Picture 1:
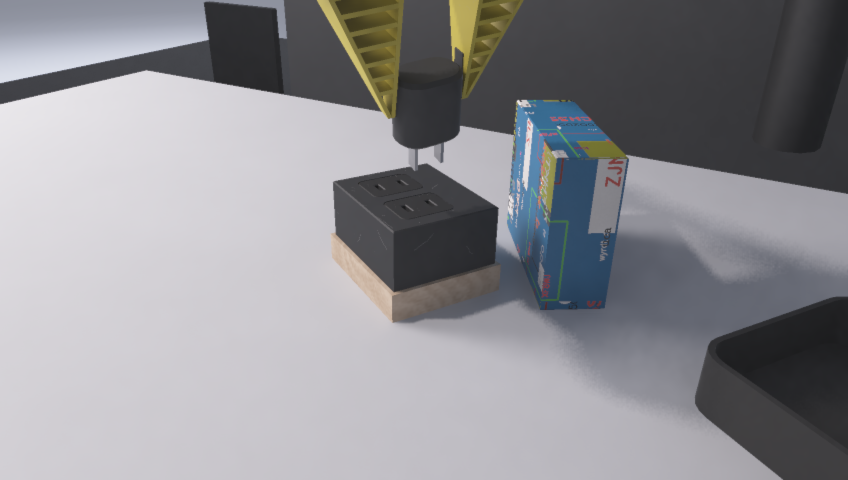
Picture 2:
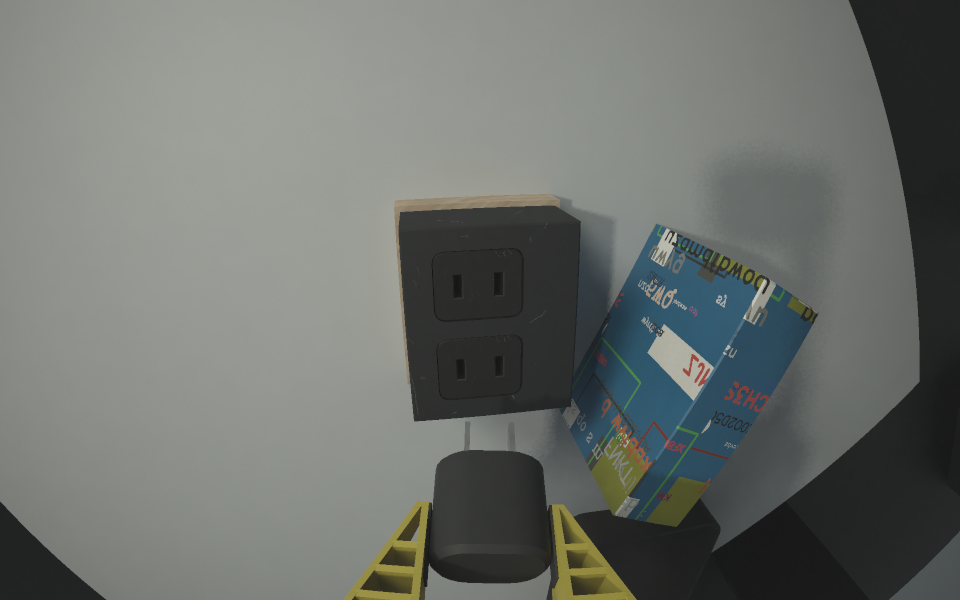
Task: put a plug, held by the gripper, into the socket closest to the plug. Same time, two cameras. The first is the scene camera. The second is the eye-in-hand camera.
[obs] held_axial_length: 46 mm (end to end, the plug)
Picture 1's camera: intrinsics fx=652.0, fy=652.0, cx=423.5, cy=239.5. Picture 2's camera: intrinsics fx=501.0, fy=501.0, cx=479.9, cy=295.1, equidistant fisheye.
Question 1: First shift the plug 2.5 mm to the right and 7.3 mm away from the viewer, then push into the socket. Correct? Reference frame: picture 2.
Not yet. That move goes the wrong way. Swing the plug's tail end 11° to the right and 12° toward the viewer, pivoting on its leading end. Turn it 2° anticlockwise, as seen from its tail end. Shift the plug 2.5 mm to the right and 7.3 mm toward the viewer. Then slide it straight in.
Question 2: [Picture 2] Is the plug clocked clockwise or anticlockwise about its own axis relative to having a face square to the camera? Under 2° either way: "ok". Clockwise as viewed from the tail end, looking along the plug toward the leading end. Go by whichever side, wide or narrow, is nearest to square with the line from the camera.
Clockwise
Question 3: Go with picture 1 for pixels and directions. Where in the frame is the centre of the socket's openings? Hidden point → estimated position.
(418, 205)
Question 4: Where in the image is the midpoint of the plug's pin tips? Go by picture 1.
(425, 163)
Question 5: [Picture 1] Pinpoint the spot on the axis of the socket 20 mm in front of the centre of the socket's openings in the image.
(418, 165)
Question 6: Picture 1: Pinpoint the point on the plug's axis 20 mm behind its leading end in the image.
(426, 125)
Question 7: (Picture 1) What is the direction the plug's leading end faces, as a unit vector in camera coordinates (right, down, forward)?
[-0.01, 0.72, 0.69]
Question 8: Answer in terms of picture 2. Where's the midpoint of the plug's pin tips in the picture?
(489, 428)
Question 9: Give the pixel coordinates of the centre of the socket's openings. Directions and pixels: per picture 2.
(480, 368)
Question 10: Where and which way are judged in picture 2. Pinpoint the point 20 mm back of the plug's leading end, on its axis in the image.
(489, 483)
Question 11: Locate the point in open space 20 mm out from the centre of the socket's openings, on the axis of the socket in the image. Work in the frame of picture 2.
(489, 399)
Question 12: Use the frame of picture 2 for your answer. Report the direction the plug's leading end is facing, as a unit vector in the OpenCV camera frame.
[0.01, -0.56, 0.83]
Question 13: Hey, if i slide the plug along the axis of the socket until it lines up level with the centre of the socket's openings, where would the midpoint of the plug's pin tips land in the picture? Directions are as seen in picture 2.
(478, 388)
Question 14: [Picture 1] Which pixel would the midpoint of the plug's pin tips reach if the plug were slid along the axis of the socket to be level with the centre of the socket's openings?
(425, 211)
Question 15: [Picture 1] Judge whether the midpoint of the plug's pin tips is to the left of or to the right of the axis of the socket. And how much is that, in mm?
3.1 mm right
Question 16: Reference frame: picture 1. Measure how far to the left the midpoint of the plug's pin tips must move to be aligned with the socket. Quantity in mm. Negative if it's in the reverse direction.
3.1
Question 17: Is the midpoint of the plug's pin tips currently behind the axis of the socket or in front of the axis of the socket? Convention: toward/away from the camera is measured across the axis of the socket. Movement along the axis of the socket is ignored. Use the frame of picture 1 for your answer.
In front
